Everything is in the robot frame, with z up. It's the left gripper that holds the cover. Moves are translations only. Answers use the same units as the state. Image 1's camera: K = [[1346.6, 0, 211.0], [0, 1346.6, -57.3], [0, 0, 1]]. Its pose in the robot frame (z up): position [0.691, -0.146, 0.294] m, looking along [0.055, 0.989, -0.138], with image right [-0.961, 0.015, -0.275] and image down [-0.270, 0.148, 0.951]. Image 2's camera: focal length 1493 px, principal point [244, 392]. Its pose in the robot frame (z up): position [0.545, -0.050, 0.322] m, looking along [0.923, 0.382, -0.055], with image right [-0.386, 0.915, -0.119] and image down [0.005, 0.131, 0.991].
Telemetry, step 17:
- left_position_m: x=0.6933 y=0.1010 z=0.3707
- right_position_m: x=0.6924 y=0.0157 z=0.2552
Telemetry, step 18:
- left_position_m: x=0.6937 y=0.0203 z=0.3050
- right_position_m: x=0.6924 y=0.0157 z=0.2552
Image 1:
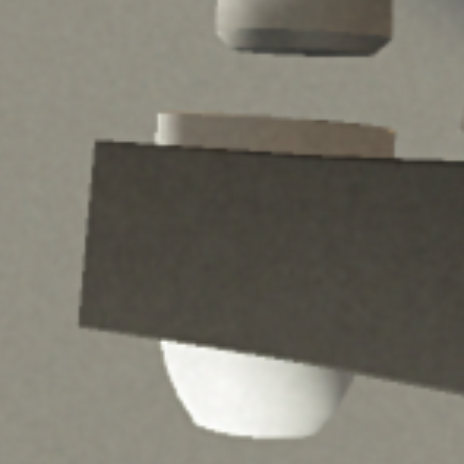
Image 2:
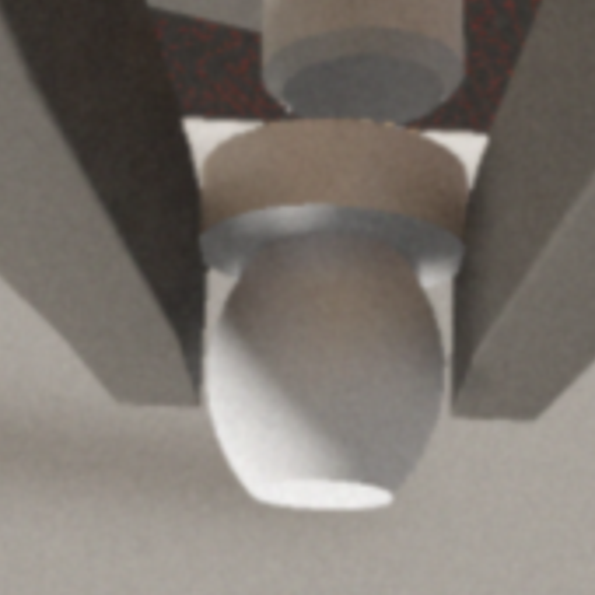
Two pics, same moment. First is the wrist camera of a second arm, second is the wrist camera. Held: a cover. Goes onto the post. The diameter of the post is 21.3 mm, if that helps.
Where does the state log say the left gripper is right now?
x=0.6937 y=0.0203 z=0.3050

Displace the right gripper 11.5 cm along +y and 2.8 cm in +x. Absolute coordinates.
x=0.7204 y=0.1307 z=0.2552

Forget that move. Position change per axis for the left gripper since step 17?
x=0.0004 y=-0.0807 z=-0.0657

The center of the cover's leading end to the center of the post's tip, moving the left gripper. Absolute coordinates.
x=0.6928 y=0.0221 z=0.2961
